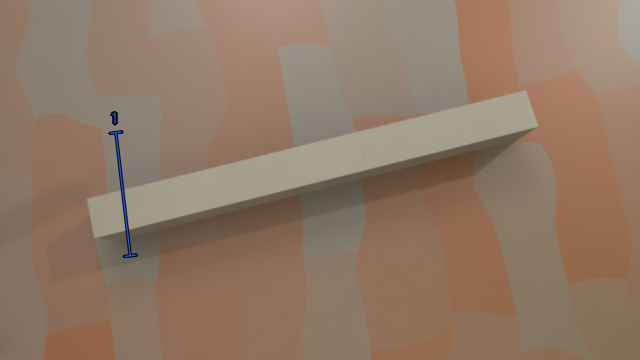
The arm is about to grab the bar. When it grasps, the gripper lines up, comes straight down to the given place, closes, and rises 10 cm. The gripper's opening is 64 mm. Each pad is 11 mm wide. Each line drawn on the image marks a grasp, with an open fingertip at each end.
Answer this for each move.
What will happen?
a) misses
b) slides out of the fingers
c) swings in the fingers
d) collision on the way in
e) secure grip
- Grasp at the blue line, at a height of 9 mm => e
